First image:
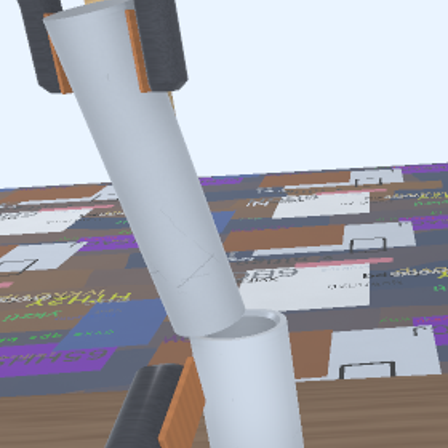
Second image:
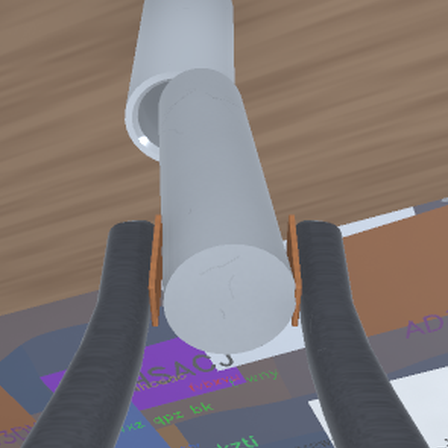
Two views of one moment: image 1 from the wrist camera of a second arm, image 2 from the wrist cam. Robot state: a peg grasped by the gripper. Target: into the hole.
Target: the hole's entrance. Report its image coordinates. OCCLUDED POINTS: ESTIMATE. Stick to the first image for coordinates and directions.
[238, 323]
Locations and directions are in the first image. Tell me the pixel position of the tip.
[209, 318]
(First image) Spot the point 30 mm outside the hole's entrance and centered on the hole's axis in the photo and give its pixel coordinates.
[220, 215]
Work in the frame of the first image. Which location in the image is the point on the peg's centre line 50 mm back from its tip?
[138, 137]
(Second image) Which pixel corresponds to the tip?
[200, 109]
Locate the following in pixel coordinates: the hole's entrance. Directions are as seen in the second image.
[180, 121]
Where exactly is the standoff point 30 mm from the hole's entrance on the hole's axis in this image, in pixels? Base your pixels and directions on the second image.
[174, 198]
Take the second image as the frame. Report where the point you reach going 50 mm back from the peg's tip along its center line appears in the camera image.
[216, 210]
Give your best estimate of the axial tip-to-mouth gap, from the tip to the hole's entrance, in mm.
3.0 mm
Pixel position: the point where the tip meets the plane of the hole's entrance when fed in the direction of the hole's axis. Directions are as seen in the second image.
[201, 102]
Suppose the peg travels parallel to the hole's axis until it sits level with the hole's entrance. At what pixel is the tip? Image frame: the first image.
[211, 328]
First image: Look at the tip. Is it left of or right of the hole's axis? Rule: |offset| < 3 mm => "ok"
left
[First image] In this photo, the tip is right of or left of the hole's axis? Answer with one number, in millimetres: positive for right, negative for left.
-7.2
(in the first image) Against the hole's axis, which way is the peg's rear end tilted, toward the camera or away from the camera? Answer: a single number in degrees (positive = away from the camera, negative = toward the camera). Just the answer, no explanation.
-6.5
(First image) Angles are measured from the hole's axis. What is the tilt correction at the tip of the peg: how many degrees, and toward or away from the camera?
6.5° toward the camera
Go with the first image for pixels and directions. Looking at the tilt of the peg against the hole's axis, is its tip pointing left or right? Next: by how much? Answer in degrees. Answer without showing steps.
right, 10.2°
